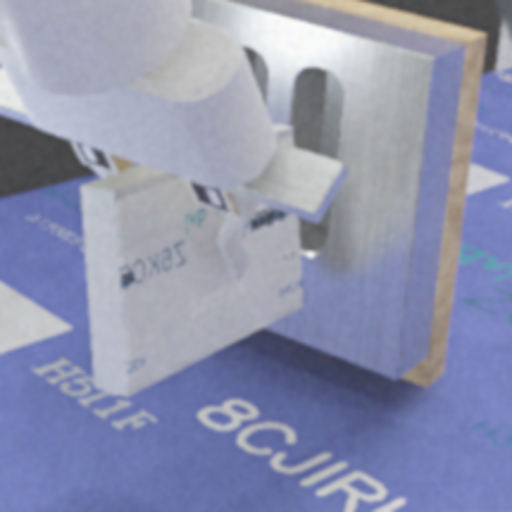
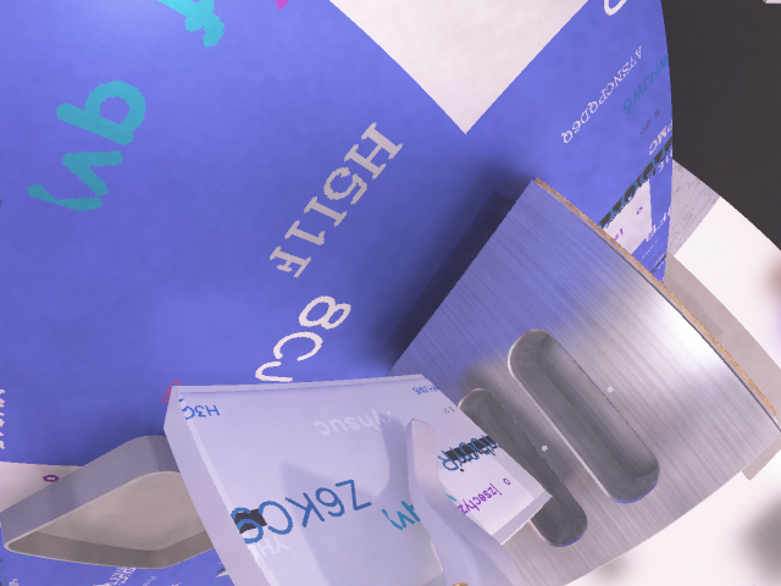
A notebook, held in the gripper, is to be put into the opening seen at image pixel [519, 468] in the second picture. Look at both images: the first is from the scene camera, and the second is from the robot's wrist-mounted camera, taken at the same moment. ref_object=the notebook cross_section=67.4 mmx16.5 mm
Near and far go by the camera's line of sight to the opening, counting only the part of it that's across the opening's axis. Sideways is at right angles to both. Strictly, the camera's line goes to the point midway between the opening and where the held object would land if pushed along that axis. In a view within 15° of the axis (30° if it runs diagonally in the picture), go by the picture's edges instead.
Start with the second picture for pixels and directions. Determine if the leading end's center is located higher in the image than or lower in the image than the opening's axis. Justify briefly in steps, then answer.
Leading end at (470, 445), opening at (519, 468)
Gap along the axis ≈ 16.6 mm
Pushed straight in, it lands at (494, 434)
Its miss has a component of 41.7 px toward the top of the picture
Scale that way ≈ 2.54 px/mm
Offset = 41.7 / 2.54 = 16.4 mm
So: Higher
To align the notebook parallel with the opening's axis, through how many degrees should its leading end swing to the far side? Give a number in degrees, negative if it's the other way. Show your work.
If it were straight, the notebook would be seen about 37° from end-on
It's seen about 33° from end-on
Its tail end leans 37 - 33 = 4° to the near side, so its leading end points to the far side
So: -4
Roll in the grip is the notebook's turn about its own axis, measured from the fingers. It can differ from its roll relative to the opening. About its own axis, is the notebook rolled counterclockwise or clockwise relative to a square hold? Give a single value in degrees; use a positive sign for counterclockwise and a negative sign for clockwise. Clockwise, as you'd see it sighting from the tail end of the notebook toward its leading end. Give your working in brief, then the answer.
Across its leading end, its midline runs from (411, 387) to (537, 509)
Square in the fingers, that would run from (420, 375) to (524, 520)
So it's rolled about 11° counterclockwise
So: 11
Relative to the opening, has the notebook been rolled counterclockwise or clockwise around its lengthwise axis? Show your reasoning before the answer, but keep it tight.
Across its leading end, its midline runs from (411, 387) to (537, 509)
Matched to the opening, that would run from (420, 375) to (524, 520)
So it's rolled about 11° counterclockwise
So: Counterclockwise
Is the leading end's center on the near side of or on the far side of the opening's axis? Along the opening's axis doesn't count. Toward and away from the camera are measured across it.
Far side
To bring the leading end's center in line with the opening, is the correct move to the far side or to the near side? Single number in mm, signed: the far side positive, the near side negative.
-2.4
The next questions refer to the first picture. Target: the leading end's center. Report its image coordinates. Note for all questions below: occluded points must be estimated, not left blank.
(281, 215)
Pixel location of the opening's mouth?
(310, 161)
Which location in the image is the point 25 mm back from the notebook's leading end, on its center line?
(239, 234)
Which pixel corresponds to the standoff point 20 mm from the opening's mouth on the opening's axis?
(281, 175)
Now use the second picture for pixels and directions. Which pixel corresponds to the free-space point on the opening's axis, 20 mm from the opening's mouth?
(492, 486)
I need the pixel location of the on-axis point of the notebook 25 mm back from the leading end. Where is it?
(429, 462)
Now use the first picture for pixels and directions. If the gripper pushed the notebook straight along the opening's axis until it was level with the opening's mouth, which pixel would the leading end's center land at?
(305, 203)
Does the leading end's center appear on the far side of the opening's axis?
Yes
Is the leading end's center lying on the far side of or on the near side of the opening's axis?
Far side
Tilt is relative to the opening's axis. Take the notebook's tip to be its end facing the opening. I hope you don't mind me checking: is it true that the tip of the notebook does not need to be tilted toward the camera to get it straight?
Yes
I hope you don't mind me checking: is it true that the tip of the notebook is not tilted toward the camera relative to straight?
No
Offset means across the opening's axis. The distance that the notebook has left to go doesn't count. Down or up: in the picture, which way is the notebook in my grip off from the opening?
down
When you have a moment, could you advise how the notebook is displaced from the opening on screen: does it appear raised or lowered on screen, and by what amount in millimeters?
Lowered, 12.8 mm
